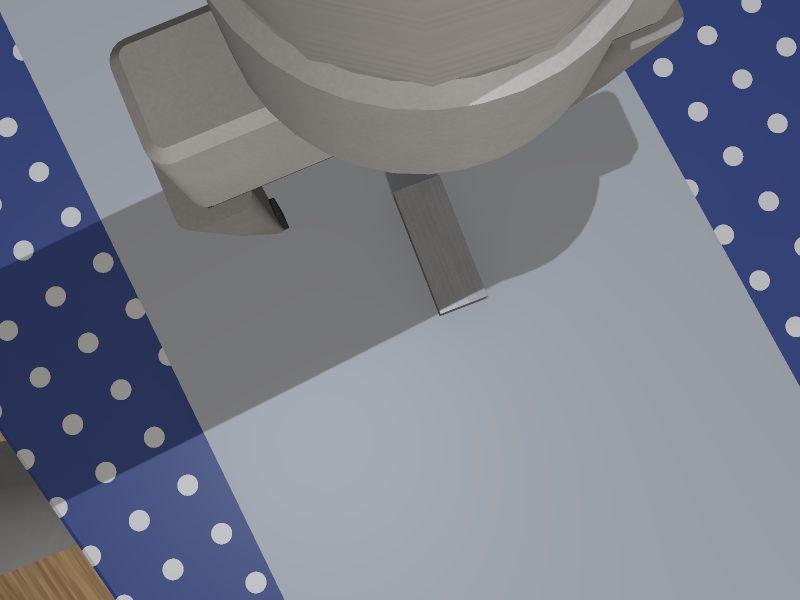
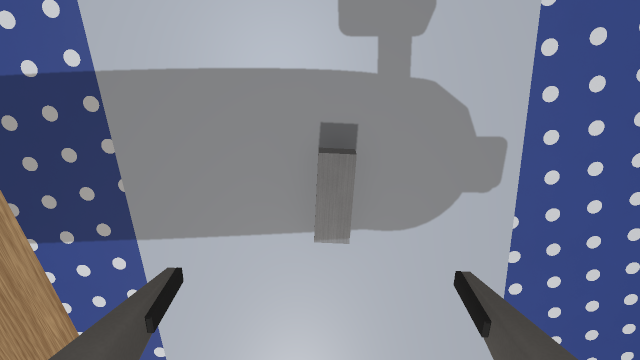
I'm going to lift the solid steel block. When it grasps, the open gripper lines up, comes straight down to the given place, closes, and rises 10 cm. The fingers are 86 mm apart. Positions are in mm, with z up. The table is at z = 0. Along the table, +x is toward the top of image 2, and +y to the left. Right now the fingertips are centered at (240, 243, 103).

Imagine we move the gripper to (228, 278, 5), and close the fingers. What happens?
A finger hits the solid steel block on the way in.

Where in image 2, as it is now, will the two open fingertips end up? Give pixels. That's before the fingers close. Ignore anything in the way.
(182, 194) and (334, 196)

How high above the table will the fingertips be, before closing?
5 mm

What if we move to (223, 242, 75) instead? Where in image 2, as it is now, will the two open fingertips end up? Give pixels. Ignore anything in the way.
(216, 270) and (430, 273)

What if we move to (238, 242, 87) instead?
(203, 255) and (444, 258)
